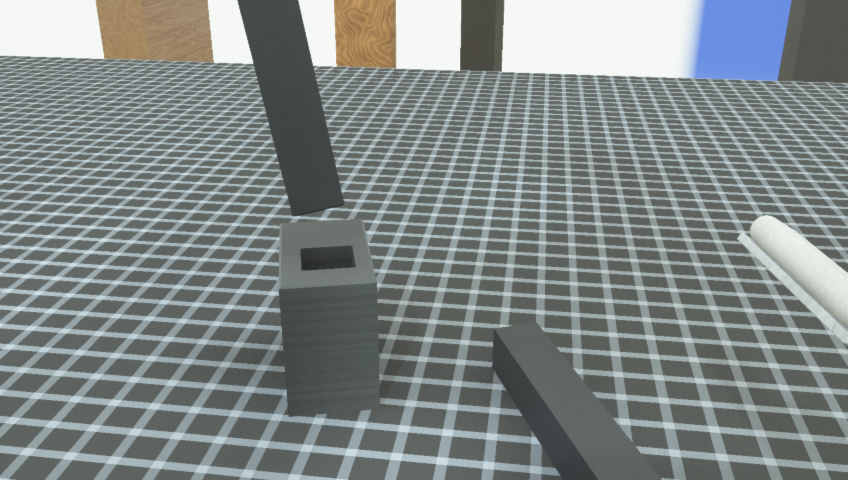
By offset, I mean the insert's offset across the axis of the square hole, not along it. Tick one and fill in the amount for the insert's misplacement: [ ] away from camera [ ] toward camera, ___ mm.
Toward camera, 1.3 mm
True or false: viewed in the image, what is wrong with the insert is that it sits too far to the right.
False
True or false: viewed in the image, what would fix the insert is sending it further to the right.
True
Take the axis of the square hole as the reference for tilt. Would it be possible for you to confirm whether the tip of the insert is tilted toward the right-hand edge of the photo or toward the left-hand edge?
It is tilted toward the right-hand edge.
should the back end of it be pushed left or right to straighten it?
right
